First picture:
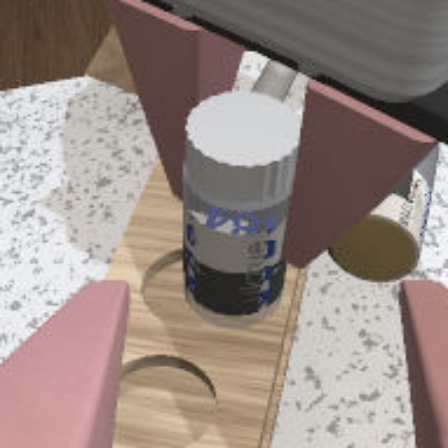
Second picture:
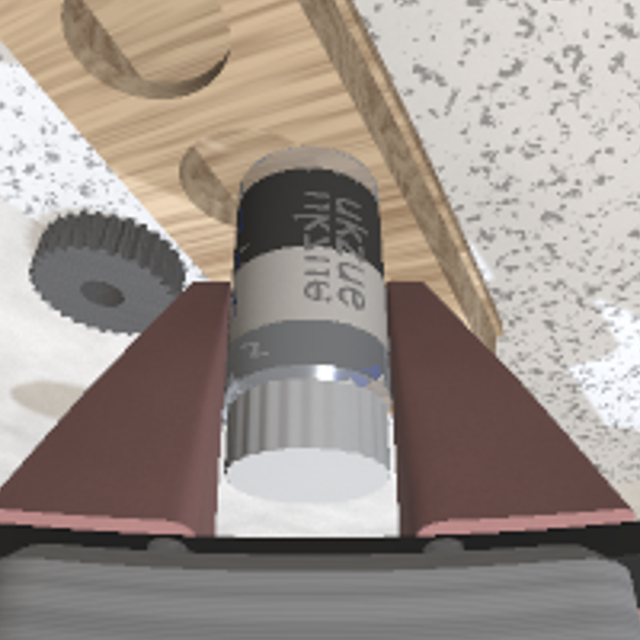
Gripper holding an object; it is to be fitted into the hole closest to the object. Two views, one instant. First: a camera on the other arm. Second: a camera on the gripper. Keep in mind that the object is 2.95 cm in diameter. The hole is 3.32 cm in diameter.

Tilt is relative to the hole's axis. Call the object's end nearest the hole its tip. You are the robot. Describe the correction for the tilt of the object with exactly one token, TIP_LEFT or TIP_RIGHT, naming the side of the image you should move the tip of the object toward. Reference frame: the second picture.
TIP_RIGHT
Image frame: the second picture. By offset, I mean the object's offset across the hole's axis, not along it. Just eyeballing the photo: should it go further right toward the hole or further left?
It should go further left.
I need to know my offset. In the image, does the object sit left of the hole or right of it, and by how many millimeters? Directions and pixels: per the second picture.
Right of it, 12.1 mm
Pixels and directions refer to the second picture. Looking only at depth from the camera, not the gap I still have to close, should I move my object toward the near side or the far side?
Toward the far side.
